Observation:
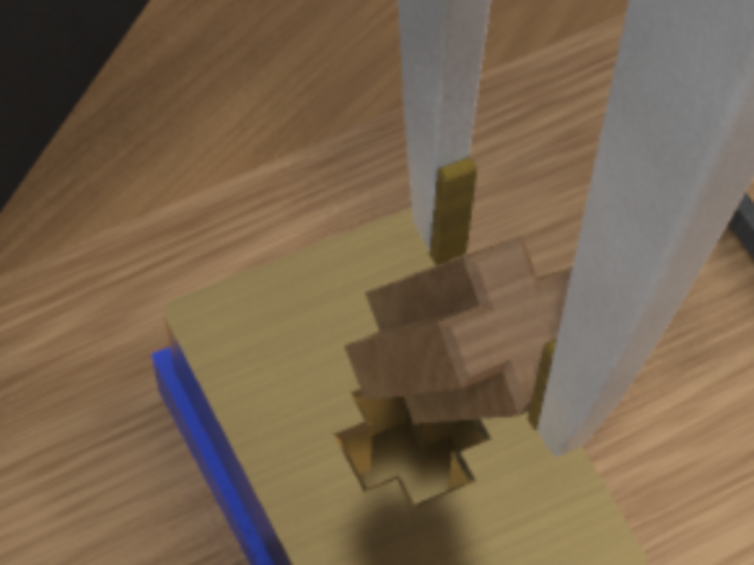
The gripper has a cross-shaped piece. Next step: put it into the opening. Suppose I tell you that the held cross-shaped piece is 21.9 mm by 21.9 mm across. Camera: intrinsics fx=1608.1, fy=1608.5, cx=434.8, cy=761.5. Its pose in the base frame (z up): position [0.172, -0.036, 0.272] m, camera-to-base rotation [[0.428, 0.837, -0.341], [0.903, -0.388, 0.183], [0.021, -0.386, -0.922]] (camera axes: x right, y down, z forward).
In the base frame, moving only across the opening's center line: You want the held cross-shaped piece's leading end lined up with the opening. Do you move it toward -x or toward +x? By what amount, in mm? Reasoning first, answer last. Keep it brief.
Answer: Move to the right ≈ 1.4 mm, along [0.49, 0.87, -0.04]
Move further from the camera ≈ 0.9 mm, along [-0.87, 0.49, 0.07]
x: 1.4 × 0.49 + 0.9 × -0.87 = -0.1 mm
Answer: 0.1 mm -x
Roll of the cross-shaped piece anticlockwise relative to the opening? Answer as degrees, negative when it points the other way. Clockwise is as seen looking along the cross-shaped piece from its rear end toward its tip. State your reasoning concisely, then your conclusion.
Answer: Across its tip, its midline runs from (390, 290) to (433, 406)
Matched to the opening, that would run from (391, 289) to (432, 406)
So it's rolled about 1° anticlockwise
Answer: +1
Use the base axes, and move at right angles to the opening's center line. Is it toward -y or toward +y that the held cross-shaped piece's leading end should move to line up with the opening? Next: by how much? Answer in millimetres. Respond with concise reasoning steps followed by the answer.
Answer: Move to the right ≈ 1.4 mm, along [0.49, 0.87, -0.04]
Move further from the camera ≈ 0.9 mm, along [-0.87, 0.49, 0.07]
y: 1.4 × 0.87 + 0.9 × 0.49 = 1.7 mm
Answer: 1.7 mm +y
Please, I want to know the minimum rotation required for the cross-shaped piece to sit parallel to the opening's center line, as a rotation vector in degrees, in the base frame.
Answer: [3, -32, 0]
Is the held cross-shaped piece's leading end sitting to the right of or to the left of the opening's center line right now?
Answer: Left
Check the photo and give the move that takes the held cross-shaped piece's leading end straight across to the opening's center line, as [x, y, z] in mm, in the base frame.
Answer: [-0.1, 1.7, 0.0]
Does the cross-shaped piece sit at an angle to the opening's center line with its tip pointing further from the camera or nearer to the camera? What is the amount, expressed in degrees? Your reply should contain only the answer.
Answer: 27° further
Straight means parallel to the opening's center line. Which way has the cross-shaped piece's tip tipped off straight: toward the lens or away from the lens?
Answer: Away from the lens, by 27°.
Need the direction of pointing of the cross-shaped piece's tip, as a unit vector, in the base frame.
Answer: [-0.60, -0.06, -0.80]
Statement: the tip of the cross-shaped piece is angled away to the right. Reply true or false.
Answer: false
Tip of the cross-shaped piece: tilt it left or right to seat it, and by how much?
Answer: Right by 18°
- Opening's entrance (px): (412, 436)
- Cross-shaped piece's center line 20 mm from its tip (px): (453, 340)
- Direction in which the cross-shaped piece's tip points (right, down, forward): [-0.33, -0.17, 0.93]
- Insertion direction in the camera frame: [-0.06, 0.31, 0.95]
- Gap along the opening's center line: 29.7 mm
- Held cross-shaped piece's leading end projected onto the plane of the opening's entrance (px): (404, 440)
